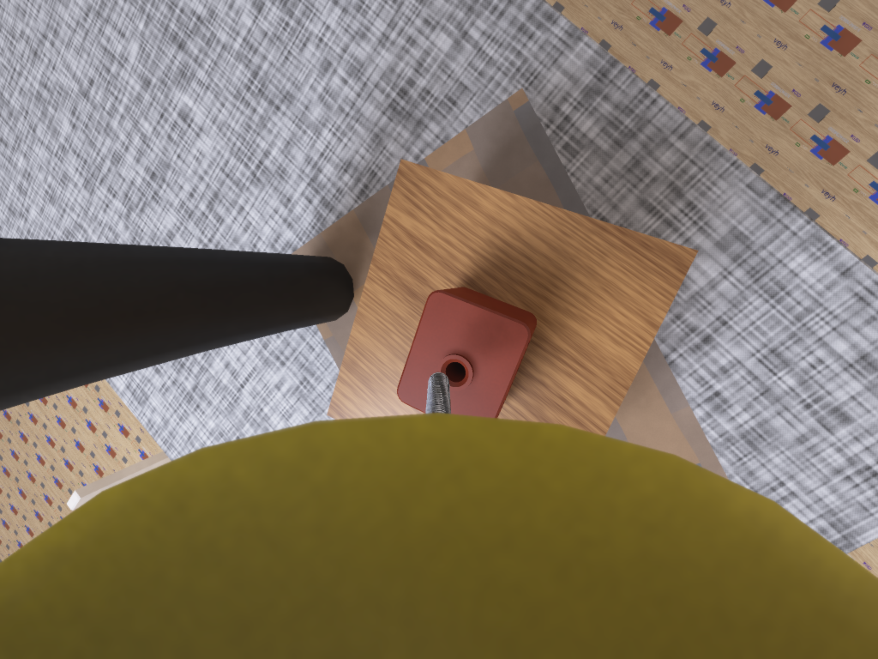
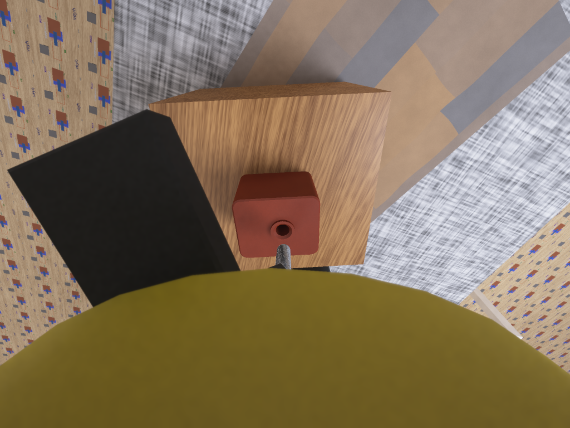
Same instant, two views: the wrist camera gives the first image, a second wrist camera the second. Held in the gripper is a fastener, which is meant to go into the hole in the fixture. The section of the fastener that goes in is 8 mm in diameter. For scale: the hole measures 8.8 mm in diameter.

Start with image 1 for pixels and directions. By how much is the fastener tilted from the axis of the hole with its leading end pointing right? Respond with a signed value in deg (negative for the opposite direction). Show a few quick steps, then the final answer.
Leading end at (438, 381)
20 mm back along its center line: (438, 403)
If it were straight, that would be at (420, 397)
The difference has a component of 17.4 px right
At about 2.9 px/mm, that's 17.4 / 2.9 = 6.0 mm
Its tail end leans asin(6.0 / 20) = 17° that way, so its leading end points left
=> -17
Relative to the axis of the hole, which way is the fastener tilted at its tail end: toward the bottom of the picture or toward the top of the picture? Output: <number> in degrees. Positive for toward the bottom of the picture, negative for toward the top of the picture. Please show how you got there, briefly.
Leading end at (438, 381)
20 mm back along its center line: (438, 403)
If it were straight, that would be at (420, 397)
The difference has a component of 4.8 px toward the bottom of the picture
At about 2.94 px/mm, that's 4.8 / 2.94 = 1.6 mm
Its tail end leans asin(1.6 / 20) = 5° that way, so its leading end points toward the top of the picture
=> 5
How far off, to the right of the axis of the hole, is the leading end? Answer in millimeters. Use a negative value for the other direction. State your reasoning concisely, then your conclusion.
Leading end at (438, 381), hole at (454, 373)
Gap along the axis ≈ 16.0 mm
Pushed straight in, it lands at (450, 371)
Its miss has a component of 4.0 px left
Scale that way ≈ 2.31 px/mm
Offset = 4.0 / 2.31 = 1.7 mm
=> -1.7
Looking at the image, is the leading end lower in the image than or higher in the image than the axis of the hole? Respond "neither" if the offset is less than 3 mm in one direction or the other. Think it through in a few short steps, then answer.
Leading end at (438, 381), hole at (454, 373)
Gap along the axis ≈ 16.0 mm
Pushed straight in, it lands at (450, 371)
Its miss has a component of 1.4 px toward the top of the picture
Scale that way ≈ 2.33 px/mm
Offset = 1.4 / 2.33 = 0.6 mm
=> neither
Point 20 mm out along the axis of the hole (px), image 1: (439, 386)
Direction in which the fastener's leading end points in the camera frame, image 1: [0.01, -0.23, 0.97]
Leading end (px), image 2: (283, 250)
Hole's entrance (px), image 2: (282, 231)
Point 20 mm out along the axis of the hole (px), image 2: (283, 252)
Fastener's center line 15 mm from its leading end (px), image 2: (283, 260)
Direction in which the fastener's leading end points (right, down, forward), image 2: [0.01, -0.23, 0.97]
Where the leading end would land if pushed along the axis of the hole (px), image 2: (282, 234)
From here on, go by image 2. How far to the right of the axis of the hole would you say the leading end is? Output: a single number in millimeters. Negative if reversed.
0.0
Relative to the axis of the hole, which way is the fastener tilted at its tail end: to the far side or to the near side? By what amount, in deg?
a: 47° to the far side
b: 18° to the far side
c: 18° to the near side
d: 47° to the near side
c
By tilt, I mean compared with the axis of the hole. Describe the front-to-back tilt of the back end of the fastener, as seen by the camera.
Leaning toward the camera
